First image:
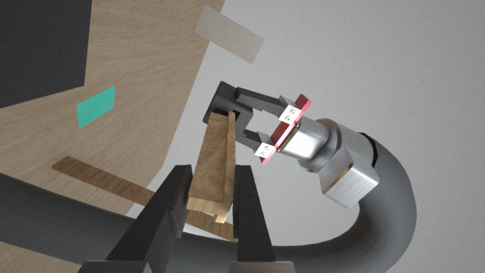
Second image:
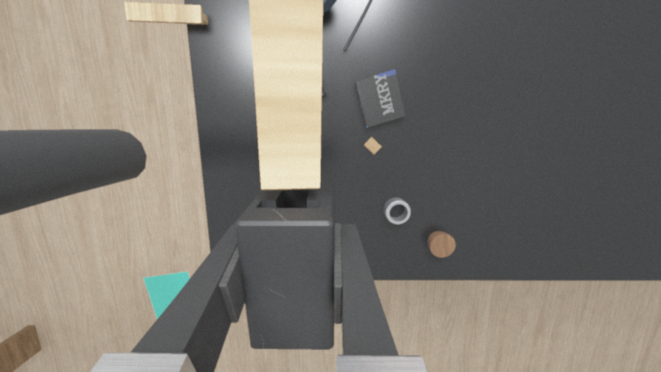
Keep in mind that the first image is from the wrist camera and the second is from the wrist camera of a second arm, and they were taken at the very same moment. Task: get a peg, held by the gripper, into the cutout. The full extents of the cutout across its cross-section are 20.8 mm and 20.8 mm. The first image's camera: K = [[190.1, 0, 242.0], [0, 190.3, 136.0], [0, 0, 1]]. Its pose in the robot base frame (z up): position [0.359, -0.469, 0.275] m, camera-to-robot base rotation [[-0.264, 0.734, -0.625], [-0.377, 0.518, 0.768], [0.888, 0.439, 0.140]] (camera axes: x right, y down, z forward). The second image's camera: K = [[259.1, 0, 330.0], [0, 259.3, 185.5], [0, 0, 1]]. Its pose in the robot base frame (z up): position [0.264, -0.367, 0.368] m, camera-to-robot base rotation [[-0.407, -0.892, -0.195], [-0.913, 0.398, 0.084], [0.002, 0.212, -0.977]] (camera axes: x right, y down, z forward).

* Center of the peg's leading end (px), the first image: (220, 119)
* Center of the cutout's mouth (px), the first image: (224, 117)
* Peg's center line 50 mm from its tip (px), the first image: (216, 153)
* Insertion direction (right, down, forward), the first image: [0.01, -0.50, 0.87]
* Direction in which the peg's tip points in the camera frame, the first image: [-0.04, -0.49, 0.87]
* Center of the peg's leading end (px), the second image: (290, 181)
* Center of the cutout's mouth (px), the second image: (292, 197)
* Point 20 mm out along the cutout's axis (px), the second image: (289, 141)
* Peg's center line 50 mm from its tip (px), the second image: (287, 22)
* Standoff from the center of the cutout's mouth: 5.2 mm
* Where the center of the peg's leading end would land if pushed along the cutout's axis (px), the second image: (291, 194)
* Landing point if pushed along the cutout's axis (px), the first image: (221, 116)

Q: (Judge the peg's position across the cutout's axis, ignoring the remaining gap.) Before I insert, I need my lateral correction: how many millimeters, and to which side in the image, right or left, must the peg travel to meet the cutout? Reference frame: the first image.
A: 2.5 mm, right

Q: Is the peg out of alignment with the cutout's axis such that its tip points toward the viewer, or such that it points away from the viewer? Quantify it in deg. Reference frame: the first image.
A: Away, 1°

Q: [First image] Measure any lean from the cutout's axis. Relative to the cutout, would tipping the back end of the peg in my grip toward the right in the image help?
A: No

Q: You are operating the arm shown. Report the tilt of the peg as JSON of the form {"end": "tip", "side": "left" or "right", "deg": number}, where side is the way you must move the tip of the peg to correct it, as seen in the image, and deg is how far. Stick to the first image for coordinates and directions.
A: {"end": "tip", "side": "right", "deg": 3}

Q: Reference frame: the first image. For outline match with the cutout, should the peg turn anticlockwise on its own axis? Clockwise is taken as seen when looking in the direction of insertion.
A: No

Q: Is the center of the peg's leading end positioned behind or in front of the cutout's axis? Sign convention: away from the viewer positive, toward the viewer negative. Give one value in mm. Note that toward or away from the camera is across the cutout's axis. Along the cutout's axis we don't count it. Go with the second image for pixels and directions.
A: +2.5

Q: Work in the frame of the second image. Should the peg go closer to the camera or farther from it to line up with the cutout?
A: Closer
